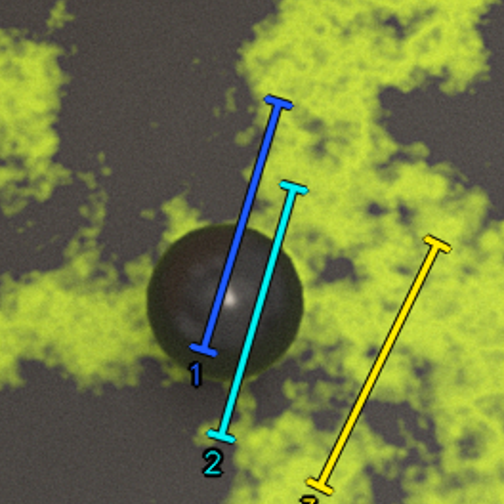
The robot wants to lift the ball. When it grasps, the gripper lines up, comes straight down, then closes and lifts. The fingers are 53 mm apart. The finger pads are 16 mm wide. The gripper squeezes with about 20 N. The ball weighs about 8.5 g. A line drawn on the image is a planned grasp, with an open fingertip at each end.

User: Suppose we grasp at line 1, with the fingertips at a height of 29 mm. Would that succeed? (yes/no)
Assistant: no
